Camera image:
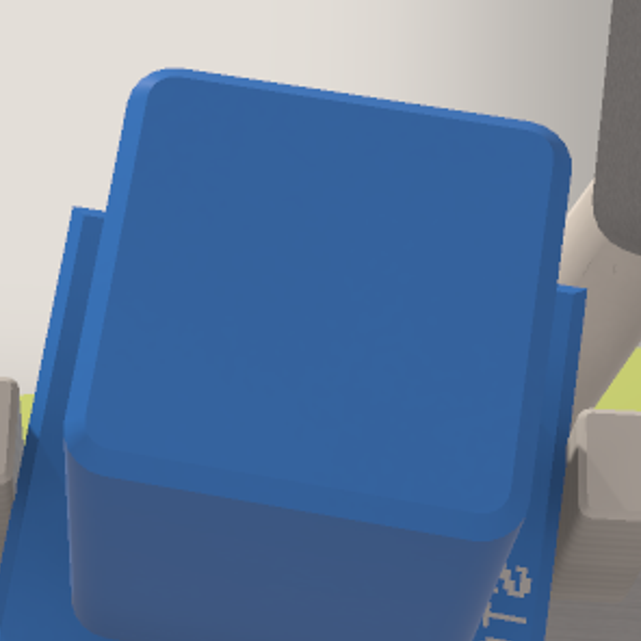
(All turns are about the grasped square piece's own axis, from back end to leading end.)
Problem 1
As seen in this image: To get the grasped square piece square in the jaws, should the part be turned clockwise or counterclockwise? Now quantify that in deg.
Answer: Counterclockwise, 7 degrees

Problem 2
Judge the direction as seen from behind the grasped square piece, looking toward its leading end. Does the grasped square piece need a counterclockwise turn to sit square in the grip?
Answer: No

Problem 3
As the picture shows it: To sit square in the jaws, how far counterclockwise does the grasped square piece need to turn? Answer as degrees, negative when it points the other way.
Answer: 7
